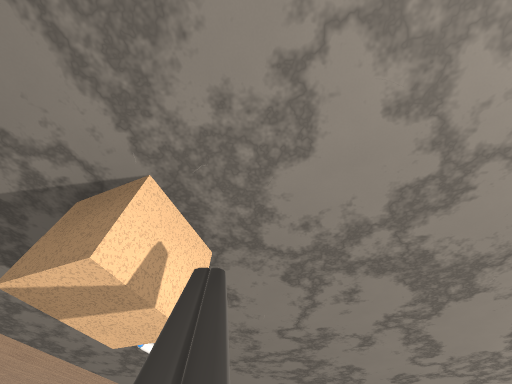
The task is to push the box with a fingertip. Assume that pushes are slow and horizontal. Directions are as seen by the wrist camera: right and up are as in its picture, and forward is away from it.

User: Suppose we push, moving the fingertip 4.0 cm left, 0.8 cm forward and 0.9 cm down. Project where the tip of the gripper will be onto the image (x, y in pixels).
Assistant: (131, 284)

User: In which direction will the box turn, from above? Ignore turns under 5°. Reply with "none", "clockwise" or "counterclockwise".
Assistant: counterclockwise

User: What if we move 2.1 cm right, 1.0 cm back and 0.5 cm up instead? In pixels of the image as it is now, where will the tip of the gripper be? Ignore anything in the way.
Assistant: (258, 269)

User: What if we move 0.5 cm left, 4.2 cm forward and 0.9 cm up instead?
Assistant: (216, 234)
